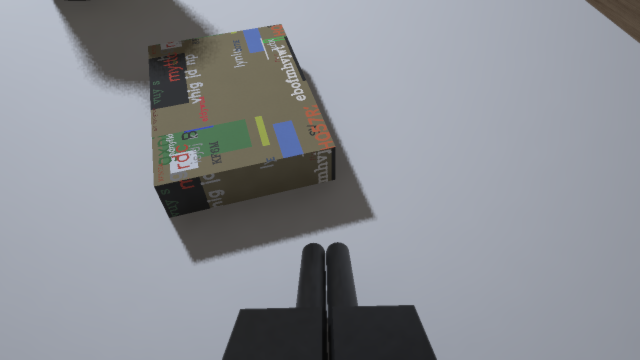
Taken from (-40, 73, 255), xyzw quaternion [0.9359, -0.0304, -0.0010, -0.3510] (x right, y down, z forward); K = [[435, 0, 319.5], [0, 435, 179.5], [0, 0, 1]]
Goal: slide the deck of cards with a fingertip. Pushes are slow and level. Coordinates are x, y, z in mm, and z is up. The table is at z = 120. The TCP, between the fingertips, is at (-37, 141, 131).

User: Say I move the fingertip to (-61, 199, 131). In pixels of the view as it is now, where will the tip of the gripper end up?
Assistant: (257, 150)

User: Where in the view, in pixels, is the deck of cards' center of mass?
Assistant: (233, 106)

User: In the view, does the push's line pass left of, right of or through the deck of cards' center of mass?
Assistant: Through it

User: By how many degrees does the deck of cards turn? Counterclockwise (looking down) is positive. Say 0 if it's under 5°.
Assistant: 0
